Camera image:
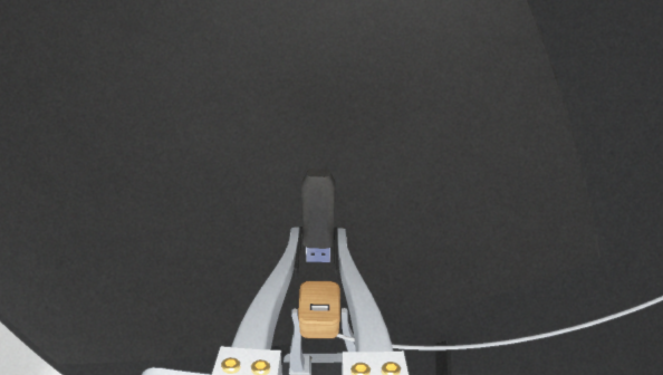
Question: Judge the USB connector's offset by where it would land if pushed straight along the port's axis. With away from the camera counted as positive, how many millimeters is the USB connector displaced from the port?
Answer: -7.8 mm
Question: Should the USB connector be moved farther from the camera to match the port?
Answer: Yes
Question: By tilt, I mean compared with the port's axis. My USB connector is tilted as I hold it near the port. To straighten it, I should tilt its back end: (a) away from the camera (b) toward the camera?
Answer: b
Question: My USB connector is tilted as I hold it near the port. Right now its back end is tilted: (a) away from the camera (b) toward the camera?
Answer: a
